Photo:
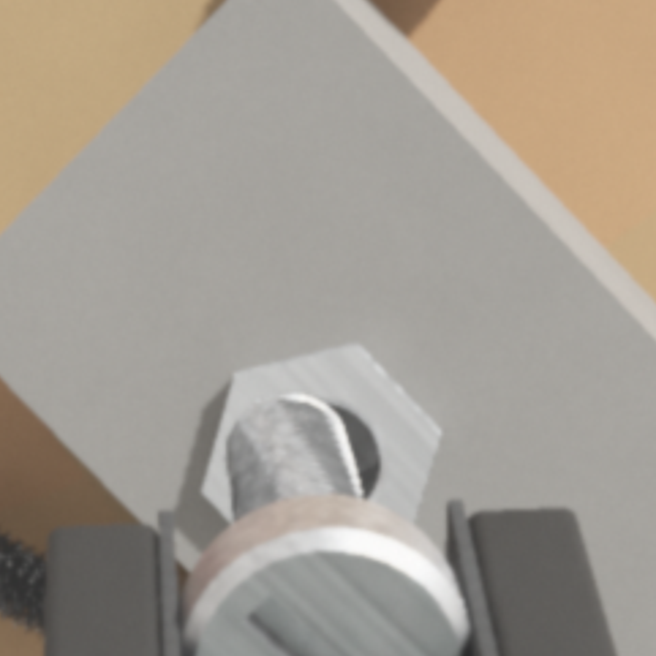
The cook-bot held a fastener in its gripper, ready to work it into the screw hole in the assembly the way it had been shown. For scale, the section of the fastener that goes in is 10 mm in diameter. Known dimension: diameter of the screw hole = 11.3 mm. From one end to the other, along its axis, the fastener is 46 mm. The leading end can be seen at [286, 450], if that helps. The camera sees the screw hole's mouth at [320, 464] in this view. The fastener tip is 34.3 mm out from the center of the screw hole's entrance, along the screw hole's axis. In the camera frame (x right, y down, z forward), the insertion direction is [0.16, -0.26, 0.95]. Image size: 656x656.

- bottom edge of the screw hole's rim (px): [318, 523]
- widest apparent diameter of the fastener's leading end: 120 px
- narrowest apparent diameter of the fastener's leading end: 113 px
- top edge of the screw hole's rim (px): [321, 404]
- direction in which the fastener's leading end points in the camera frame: [0.01, -0.41, 0.91]
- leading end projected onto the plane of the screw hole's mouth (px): [320, 391]
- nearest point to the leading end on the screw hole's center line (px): [285, 534]
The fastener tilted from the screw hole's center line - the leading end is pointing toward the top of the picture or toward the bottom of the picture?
up
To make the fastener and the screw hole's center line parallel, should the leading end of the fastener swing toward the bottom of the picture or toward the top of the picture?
down
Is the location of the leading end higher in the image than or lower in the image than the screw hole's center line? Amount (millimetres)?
higher, 7 mm
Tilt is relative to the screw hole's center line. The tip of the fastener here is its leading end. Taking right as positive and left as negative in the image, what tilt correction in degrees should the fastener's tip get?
8.7°
